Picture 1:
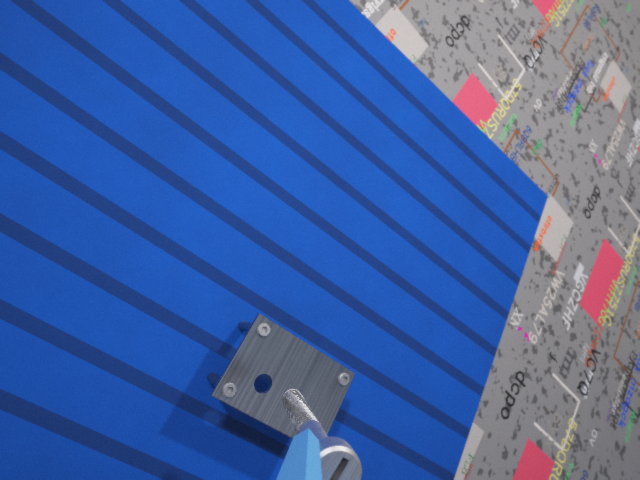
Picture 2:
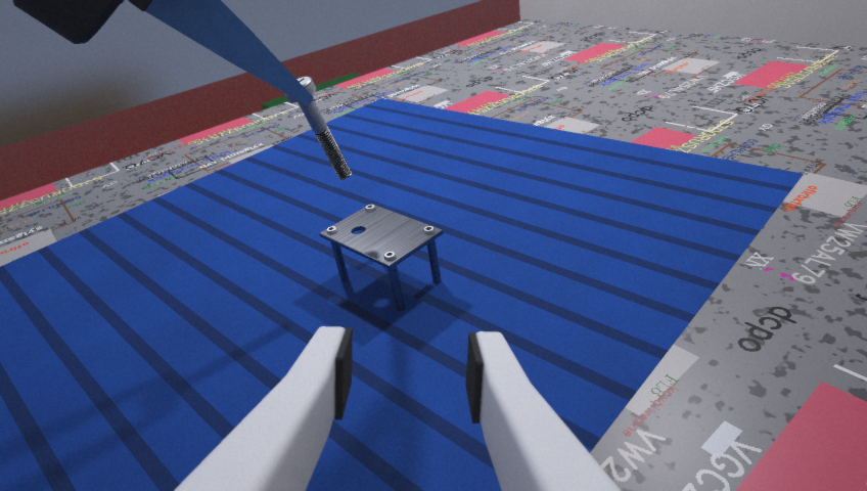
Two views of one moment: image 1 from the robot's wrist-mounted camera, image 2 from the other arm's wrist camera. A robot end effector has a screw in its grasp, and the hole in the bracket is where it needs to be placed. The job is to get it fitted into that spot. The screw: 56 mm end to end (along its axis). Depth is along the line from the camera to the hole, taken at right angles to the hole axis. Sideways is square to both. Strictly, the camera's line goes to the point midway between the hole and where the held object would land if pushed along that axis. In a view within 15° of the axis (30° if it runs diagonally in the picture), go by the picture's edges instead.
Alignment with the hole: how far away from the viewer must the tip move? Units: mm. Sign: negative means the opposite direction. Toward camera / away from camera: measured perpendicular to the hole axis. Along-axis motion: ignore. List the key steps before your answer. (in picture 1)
Picture 1: tip at (291, 398), hole at (263, 383)
Picture 2: tip at (345, 175), hole at (358, 230)
Let g be the gap along the axis, d the offset away from picture 1's camera, and s the offset downward in picture 1
s ≈ -0.1 mm
In picture 1 it looks 12.5 mm out along the axis: 0.37 g + 0.93 d = 12.5
In picture 2 it looks 30.5 mm out along the axis: 0.87 g - 0.4 d - 0.28 s = 30.5
Solving: g = 34.8 mm, d = -0.4 mm
Answer: 0.4
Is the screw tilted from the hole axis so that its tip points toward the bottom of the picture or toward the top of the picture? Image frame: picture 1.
Up
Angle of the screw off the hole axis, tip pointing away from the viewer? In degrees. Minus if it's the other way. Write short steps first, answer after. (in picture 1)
Tip at (291, 398)
50 mm back along its center line: (329, 465)
If it were straight, that would be at (360, 434)
The difference has a component of 14.1 px toward the viewer
At about 3.06 px/mm, that's 14.1 / 3.06 = 4.6 mm
Its rear end leans asin(4.6 / 50) = 5° that way, so its tip points away from the viewer
Answer: 5
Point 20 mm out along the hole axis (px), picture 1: (278, 391)
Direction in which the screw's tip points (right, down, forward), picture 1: [-0.27, 0.00, 0.96]
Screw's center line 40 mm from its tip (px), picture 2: (311, 111)
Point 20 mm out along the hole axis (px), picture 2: (351, 199)
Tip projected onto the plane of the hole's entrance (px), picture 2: (358, 229)
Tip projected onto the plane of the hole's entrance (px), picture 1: (262, 383)
